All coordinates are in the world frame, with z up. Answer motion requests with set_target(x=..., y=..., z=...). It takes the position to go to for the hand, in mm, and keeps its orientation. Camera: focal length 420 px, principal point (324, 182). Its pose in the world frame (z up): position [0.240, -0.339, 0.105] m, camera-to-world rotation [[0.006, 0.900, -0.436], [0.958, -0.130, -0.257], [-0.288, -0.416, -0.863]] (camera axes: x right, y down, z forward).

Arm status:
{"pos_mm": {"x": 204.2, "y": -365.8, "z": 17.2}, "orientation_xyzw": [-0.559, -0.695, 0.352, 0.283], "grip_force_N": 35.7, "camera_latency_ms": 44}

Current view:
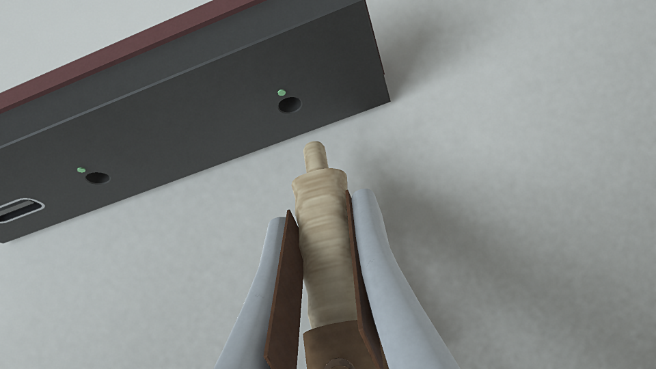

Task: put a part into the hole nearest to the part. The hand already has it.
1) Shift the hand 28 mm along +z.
set_target(x=204.2, y=-365.8, z=45.2)
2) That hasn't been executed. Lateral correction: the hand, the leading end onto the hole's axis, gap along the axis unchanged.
set_target(x=205.1, y=-369.8, z=15.2)
